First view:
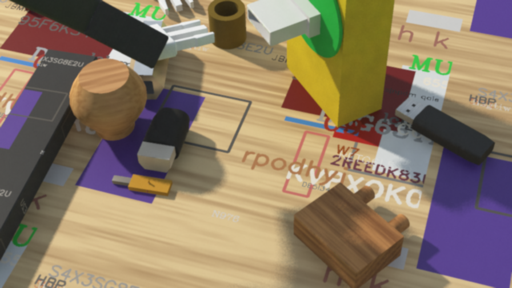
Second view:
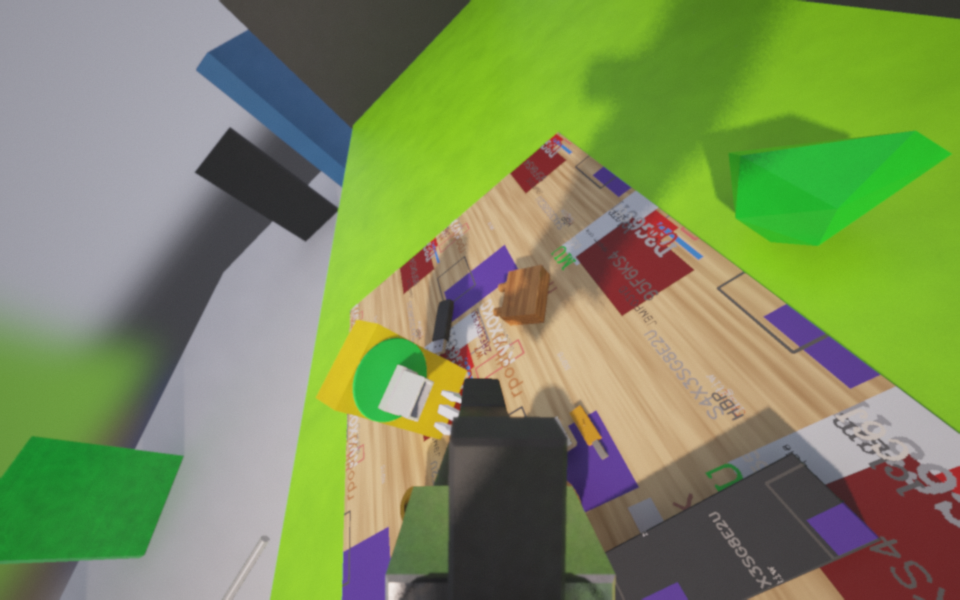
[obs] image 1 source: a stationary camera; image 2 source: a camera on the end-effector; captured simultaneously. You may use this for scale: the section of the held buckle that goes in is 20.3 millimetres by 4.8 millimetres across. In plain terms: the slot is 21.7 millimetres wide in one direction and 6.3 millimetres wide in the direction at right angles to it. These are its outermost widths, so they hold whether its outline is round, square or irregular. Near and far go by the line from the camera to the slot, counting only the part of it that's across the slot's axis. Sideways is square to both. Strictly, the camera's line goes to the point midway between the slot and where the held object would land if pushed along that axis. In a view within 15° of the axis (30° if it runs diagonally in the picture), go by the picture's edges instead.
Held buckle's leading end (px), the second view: [442, 408]
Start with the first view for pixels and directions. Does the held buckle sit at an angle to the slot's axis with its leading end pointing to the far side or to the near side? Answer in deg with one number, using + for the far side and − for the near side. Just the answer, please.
3
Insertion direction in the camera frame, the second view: [-0.73, -0.05, 0.68]
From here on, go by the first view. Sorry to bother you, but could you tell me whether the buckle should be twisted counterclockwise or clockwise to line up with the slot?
Clockwise
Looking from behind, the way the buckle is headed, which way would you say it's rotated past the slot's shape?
Counterclockwise.
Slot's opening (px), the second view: [421, 399]
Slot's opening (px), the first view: [258, 25]
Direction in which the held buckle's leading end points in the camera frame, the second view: [-0.64, -0.03, 0.77]
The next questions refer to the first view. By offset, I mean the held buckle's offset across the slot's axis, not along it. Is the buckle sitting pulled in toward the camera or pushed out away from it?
Pulled in toward the camera, 6.0 mm.
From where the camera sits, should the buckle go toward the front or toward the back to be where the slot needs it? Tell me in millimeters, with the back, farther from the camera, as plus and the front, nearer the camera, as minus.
+6.0 mm
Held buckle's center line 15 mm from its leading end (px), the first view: [177, 37]
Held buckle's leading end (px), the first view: [206, 30]
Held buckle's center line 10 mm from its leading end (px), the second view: [453, 414]
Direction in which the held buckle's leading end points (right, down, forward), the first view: [0.89, -0.25, 0.37]
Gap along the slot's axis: 0.0279 m
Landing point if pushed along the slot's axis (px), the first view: [258, 12]
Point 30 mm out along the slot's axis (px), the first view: [203, 45]
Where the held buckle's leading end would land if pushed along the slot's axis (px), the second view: [410, 395]
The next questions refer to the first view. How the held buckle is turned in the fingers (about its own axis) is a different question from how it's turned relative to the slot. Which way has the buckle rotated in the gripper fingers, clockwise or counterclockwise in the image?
Clockwise
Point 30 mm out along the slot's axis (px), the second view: [455, 414]
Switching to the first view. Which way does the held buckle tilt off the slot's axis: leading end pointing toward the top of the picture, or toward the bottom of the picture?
Down
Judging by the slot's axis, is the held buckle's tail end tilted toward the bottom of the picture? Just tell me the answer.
No
